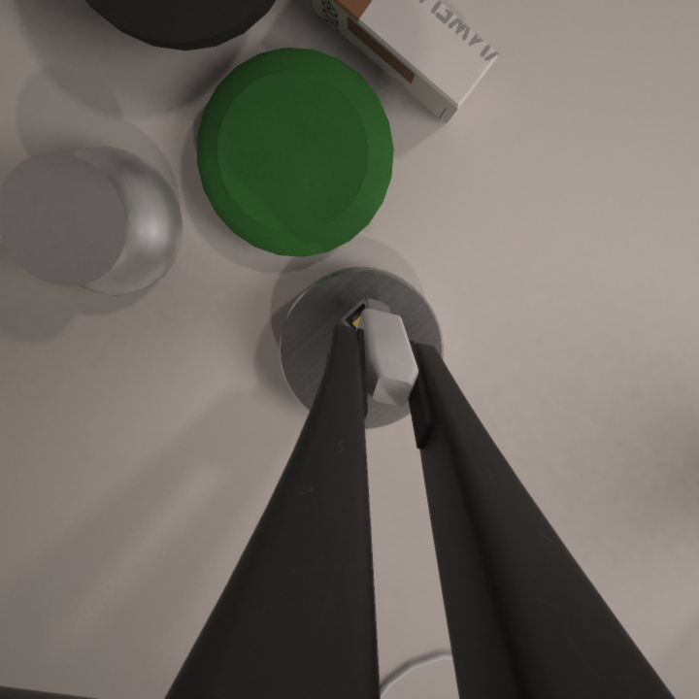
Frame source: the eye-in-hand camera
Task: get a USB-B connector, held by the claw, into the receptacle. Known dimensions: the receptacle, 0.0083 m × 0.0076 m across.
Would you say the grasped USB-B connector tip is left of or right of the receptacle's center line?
Right
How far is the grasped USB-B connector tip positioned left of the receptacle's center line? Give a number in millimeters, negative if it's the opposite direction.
-4.2
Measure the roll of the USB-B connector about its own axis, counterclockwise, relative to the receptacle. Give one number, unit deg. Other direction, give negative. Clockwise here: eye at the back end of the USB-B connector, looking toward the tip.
33
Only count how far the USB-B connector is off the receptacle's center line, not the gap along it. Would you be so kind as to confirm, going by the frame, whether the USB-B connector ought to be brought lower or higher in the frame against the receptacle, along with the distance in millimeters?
Lower, 3.8 mm
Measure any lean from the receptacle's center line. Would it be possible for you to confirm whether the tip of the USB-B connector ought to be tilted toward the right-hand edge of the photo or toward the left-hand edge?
It ought to be tilted toward the right-hand edge.
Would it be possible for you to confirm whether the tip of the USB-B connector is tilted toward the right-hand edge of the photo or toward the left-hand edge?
It is tilted toward the left-hand edge.
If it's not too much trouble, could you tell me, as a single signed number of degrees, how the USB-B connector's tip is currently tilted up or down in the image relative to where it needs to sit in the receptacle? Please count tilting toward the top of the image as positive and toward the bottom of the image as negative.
+12°
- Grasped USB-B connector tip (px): [375, 312]
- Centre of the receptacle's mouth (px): [361, 319]
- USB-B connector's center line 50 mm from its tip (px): [392, 391]
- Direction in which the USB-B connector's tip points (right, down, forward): [-0.03, -0.42, 0.91]
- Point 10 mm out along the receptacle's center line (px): [361, 325]
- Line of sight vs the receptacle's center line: 9°
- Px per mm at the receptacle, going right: 3.0
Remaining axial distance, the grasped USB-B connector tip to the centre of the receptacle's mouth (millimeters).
Hard to tell from nearly end-on: probably 6 to 24 mm. A side view would help.
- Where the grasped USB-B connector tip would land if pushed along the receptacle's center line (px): [374, 308]
